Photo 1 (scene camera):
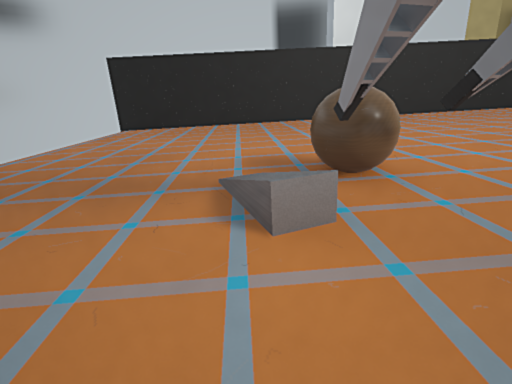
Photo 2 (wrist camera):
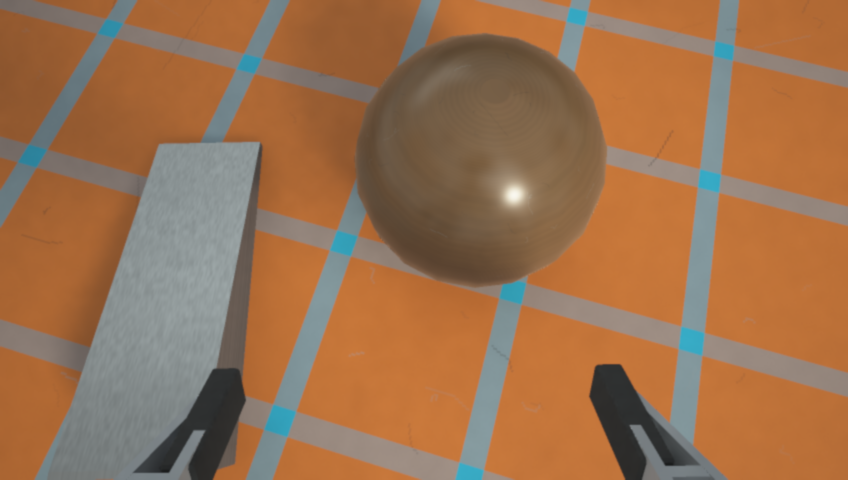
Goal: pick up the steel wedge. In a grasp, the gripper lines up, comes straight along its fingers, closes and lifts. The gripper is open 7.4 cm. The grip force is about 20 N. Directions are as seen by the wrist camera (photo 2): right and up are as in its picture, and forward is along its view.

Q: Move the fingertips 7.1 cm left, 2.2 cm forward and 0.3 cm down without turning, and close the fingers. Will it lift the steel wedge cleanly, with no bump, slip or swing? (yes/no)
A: no
